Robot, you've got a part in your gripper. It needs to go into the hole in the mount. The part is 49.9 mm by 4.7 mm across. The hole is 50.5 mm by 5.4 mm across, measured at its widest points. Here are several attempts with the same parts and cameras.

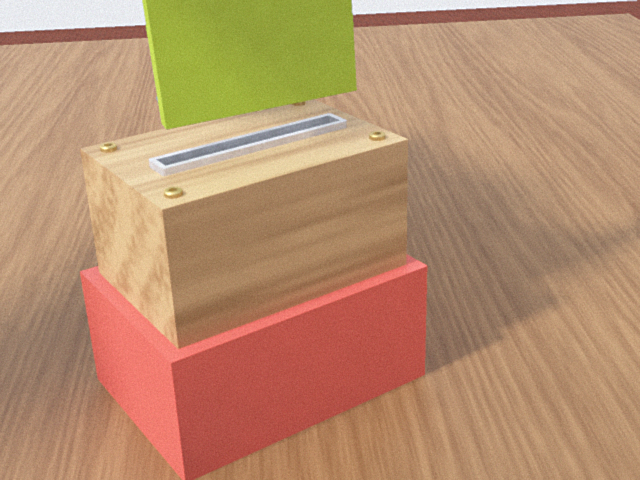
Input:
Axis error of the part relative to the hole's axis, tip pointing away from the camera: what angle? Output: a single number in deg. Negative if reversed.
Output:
2
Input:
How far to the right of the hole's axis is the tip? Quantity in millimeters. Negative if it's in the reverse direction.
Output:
2.9
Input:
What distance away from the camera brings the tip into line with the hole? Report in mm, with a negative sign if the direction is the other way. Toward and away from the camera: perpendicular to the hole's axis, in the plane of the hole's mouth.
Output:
-1.6

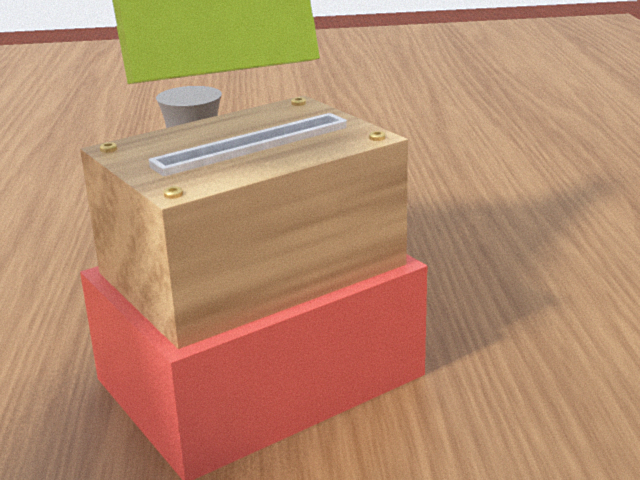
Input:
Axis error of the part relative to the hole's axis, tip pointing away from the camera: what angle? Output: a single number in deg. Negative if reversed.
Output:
-20
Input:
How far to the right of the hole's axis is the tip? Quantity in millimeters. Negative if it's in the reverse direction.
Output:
-4.7
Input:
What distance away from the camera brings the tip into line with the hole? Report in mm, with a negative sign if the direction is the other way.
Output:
-2.5

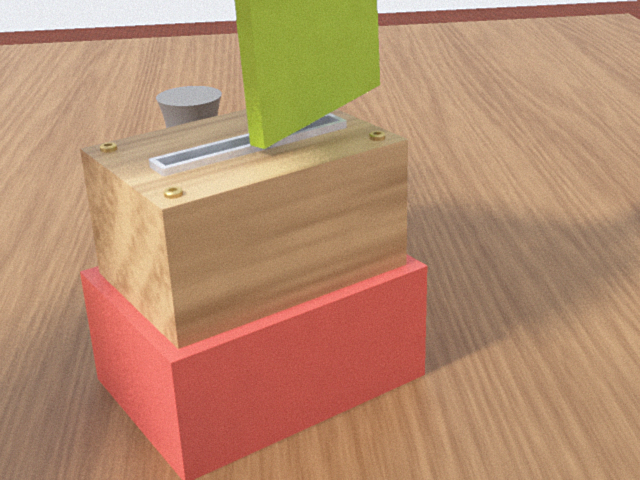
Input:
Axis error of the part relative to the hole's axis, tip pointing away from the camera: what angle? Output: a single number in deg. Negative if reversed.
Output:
3
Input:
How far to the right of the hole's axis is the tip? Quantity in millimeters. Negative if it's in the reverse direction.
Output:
17.5
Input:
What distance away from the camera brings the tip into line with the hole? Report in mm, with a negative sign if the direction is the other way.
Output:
-11.6

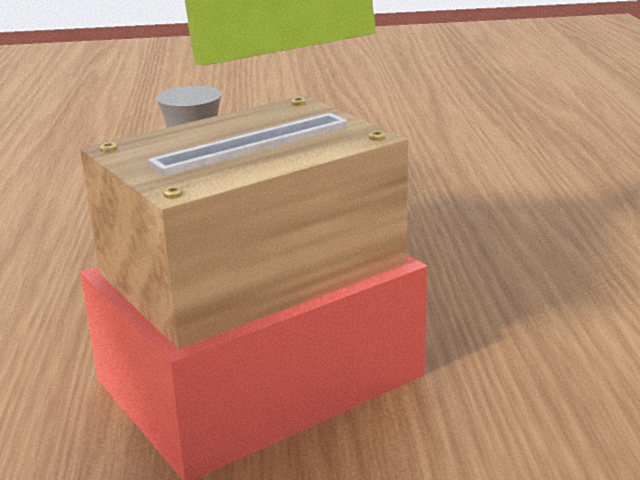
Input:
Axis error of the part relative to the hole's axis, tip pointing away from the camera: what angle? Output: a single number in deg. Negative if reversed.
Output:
-8
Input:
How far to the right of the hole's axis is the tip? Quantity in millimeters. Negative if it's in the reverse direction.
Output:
10.5
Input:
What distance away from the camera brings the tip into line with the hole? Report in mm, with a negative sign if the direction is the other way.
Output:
-15.2

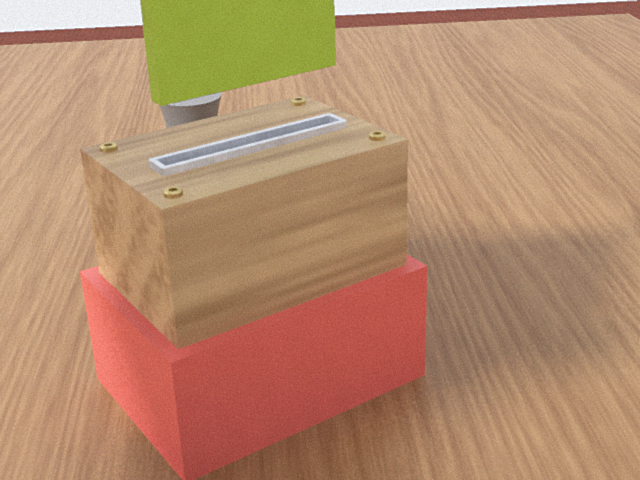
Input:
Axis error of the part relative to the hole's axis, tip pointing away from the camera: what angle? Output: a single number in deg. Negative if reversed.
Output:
0
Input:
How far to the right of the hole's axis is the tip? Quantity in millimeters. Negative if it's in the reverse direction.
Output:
0.0
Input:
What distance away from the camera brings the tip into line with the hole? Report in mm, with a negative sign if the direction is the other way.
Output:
0.0

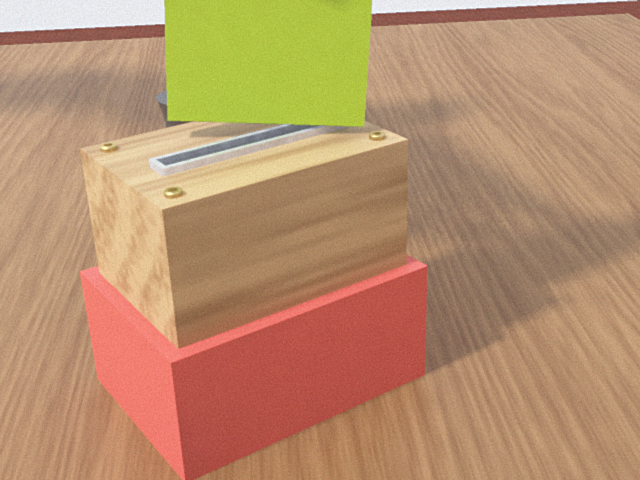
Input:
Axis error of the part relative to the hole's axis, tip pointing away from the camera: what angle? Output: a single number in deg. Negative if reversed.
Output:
0
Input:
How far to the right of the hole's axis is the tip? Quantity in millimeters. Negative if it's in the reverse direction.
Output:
3.9
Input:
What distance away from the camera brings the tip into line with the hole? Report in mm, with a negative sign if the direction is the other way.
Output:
-7.1

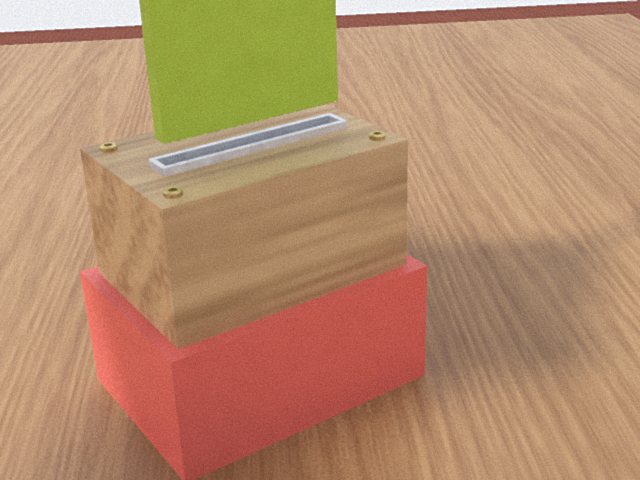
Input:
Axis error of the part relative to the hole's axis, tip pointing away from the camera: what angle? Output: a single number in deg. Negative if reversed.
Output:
0
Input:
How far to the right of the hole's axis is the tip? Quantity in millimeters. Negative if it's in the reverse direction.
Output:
0.0
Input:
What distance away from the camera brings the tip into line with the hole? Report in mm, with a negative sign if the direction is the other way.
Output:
0.0

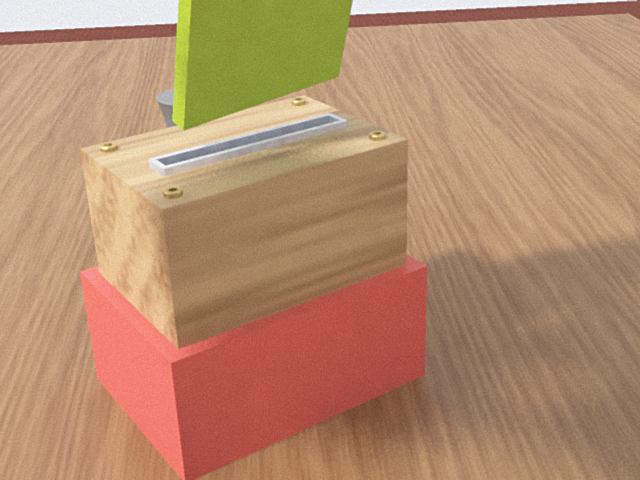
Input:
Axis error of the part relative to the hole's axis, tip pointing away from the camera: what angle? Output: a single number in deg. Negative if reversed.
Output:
17
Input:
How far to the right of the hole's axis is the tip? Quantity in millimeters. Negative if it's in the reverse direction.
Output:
2.6
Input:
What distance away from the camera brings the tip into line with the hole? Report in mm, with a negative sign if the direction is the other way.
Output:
-7.7
